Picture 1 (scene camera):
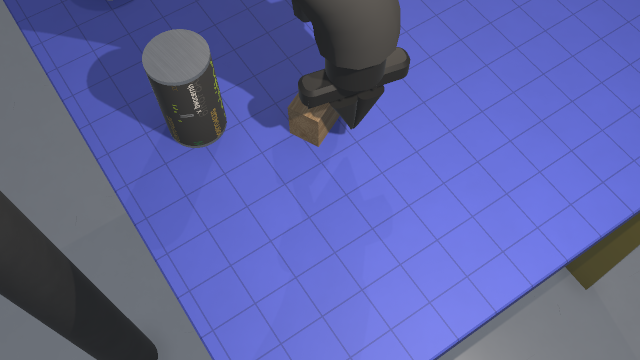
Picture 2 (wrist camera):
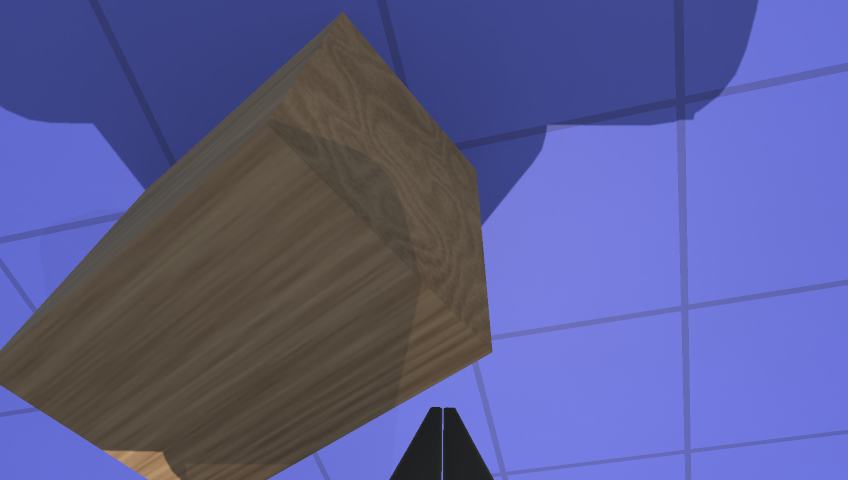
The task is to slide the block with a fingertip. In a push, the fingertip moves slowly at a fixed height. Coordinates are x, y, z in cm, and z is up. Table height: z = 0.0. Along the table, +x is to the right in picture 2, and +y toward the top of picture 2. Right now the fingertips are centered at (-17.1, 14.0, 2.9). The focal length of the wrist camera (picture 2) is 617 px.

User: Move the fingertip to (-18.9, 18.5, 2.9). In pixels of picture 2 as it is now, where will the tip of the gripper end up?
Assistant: (327, 206)

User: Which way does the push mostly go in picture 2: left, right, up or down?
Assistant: up

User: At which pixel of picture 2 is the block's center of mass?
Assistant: (276, 251)

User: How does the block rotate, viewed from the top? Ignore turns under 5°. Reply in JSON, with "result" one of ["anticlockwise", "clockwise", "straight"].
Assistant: {"result": "anticlockwise"}
